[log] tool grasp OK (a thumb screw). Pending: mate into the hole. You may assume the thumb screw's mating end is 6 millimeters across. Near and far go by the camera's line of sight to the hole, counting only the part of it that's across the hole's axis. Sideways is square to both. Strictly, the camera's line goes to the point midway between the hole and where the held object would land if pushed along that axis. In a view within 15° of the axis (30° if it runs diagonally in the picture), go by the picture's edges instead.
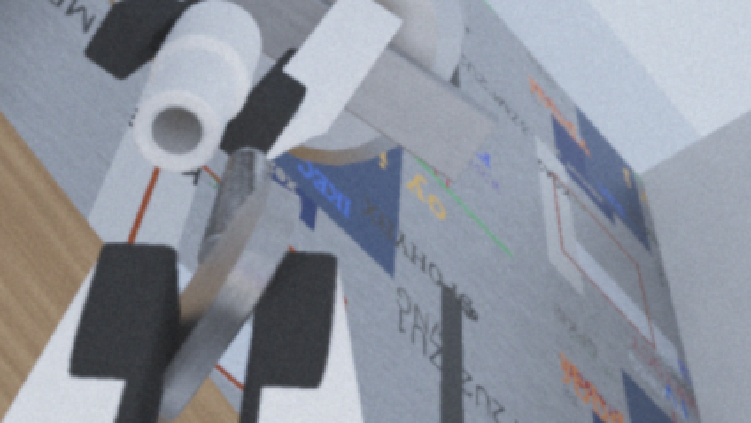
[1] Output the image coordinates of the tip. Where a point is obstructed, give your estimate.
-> (248, 169)

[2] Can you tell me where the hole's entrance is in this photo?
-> (176, 132)

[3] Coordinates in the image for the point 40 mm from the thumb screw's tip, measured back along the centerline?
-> (203, 342)

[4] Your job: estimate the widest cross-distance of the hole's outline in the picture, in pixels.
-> 52 px

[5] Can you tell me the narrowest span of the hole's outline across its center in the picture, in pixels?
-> 47 px

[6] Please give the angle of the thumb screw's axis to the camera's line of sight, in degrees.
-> 24°

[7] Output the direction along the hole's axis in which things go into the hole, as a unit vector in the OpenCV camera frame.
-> [0.00, -0.27, 0.96]

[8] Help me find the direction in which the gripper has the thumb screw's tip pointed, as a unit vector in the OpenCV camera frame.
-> [0.00, -0.27, 0.96]

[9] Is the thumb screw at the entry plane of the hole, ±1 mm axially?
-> Yes

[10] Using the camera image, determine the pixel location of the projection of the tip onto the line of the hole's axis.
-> (176, 133)

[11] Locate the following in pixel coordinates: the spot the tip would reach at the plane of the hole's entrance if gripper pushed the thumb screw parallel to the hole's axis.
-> (249, 168)

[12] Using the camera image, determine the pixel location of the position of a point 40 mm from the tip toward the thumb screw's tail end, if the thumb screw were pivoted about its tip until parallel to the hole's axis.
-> (203, 342)

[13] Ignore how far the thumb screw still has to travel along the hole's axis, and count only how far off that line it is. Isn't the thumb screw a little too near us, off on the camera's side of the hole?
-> No

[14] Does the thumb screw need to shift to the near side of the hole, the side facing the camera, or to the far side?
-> near

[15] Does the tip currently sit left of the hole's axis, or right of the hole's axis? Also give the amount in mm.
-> Right, 10.0 mm

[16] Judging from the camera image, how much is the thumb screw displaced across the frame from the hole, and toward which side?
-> 10.0 mm toward the right
